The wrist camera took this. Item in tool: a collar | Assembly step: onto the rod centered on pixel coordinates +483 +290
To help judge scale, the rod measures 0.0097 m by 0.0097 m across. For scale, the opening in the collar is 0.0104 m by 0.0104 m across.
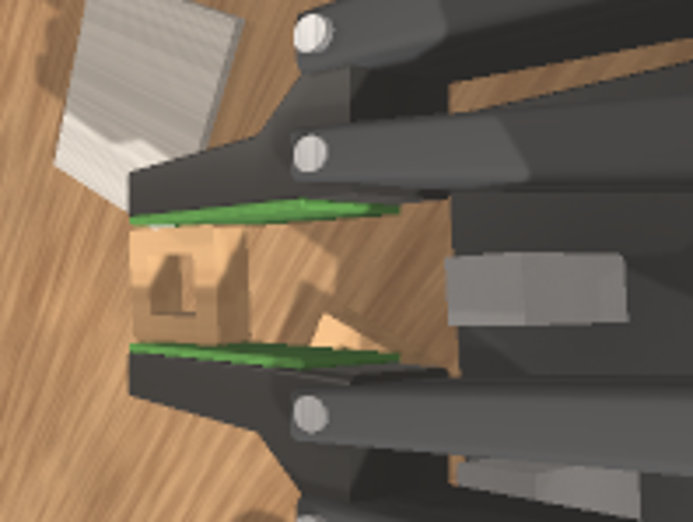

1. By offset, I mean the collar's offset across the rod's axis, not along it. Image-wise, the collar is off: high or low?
High
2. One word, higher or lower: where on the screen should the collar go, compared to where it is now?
lower
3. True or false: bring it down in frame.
True
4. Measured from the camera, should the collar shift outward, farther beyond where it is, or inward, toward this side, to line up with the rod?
Inward
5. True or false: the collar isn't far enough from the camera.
False
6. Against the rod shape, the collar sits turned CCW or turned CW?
CW
